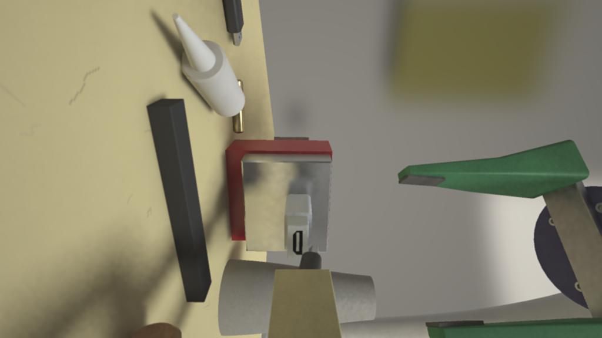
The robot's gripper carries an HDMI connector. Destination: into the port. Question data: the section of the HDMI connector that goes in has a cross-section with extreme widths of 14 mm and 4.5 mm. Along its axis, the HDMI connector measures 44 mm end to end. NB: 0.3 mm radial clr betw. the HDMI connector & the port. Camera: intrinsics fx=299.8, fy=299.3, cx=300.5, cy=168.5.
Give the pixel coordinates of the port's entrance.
[297, 242]
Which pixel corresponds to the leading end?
[313, 257]
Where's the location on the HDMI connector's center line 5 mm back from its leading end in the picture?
[312, 263]
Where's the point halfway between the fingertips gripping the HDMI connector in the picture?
[302, 306]
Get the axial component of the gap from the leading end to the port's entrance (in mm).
7.2
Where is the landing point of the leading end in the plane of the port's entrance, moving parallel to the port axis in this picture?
[312, 248]
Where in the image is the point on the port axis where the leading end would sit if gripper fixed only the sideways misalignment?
[297, 251]
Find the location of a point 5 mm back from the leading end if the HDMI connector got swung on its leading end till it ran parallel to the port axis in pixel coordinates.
[313, 263]
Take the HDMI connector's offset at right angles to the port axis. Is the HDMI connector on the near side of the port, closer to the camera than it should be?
No
